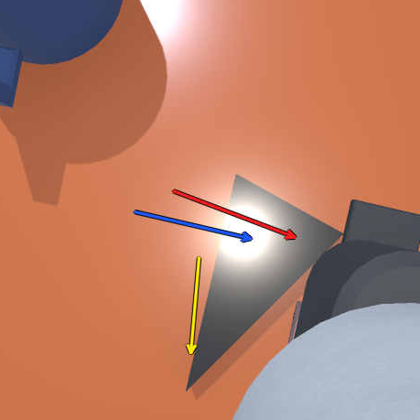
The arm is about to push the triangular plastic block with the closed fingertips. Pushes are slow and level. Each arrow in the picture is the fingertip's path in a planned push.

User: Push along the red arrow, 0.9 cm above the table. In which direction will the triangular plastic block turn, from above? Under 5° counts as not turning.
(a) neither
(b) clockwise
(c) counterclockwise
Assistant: b

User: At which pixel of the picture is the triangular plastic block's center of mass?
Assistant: (254, 264)

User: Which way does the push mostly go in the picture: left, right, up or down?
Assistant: right
